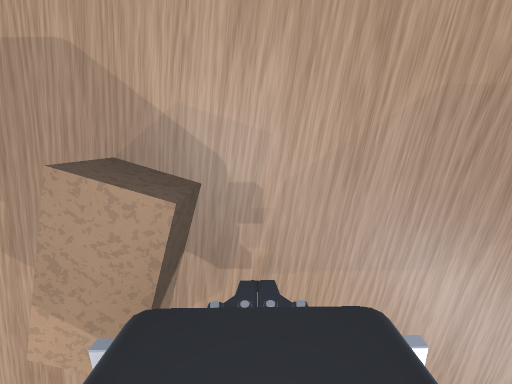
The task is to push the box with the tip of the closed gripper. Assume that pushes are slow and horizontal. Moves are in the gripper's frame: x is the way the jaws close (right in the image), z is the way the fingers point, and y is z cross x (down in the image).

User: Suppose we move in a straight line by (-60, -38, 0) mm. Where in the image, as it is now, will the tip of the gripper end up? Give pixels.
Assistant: (151, 231)

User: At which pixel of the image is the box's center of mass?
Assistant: (122, 262)

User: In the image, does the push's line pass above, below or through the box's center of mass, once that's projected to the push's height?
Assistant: Above it

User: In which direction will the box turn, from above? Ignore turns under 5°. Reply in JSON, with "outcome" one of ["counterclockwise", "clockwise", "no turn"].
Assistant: {"outcome": "counterclockwise"}

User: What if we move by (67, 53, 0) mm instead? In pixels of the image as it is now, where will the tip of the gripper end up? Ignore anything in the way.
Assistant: (359, 357)

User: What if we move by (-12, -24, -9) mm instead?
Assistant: (235, 261)

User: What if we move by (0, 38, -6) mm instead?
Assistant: (258, 349)

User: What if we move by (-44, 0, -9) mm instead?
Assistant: (181, 299)

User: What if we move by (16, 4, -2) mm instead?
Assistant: (284, 296)
